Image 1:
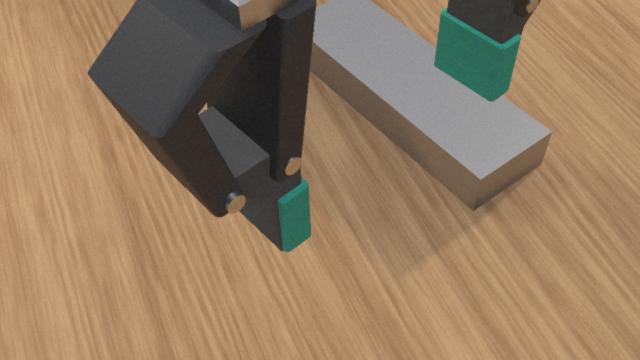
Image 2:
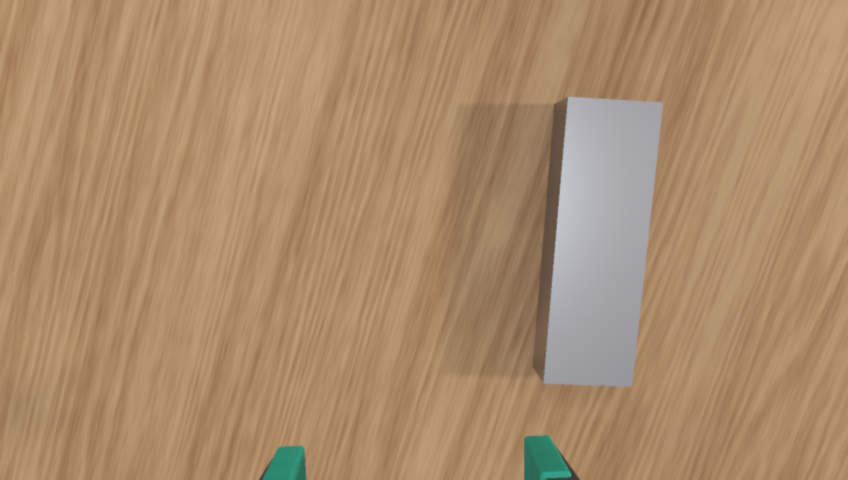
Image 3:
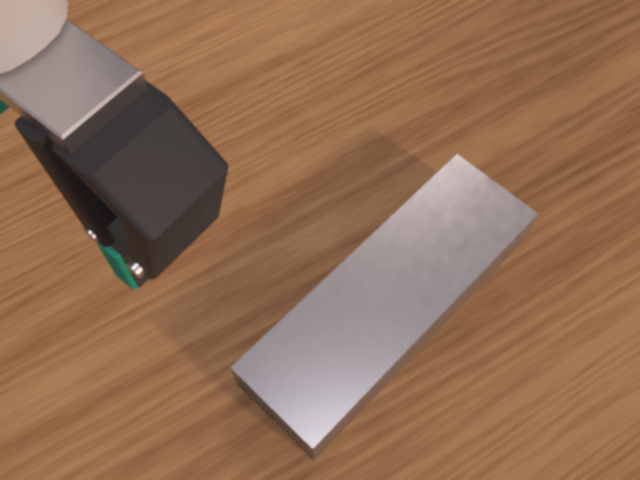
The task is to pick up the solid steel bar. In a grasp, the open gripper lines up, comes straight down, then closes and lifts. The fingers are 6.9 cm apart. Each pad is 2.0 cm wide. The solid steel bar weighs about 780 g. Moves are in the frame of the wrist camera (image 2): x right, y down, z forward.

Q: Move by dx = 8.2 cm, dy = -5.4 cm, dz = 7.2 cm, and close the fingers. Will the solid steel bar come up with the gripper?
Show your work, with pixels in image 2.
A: Open fingertips: (522, 286) and (668, 281)
Their height above the table: 0.8 cm
Way in: clear.
The fingers overlap it by 1.2 cm from their tips.
Width at the pads: 4.0 cm
Once gripped, the pads press on it head-on.
Weight: about 780 g
Center of mass: (592, 244), 1.9 cm horizontally from the middle of where it's gripped
The pads can hold that.
Answer: Yes.
